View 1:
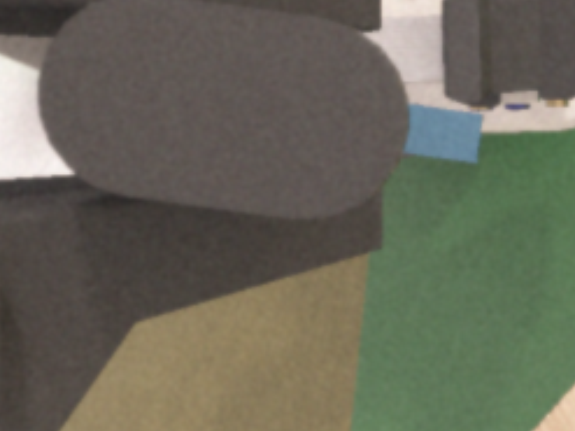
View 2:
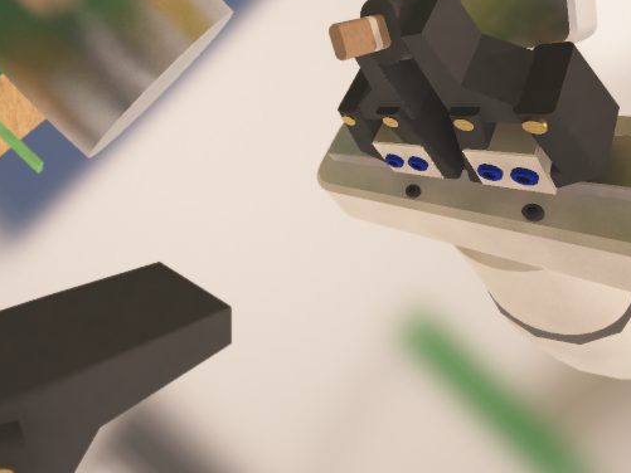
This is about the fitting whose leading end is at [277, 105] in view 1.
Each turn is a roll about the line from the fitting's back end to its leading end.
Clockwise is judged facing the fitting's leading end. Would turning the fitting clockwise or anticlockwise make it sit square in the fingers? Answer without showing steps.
Clockwise

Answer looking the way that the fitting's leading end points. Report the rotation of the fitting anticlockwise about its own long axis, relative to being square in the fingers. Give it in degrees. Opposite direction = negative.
-9

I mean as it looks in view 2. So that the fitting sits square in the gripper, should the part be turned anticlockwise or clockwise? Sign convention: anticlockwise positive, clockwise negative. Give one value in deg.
-9

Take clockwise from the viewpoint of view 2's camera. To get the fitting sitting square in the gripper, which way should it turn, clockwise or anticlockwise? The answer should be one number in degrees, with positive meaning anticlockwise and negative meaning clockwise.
-9
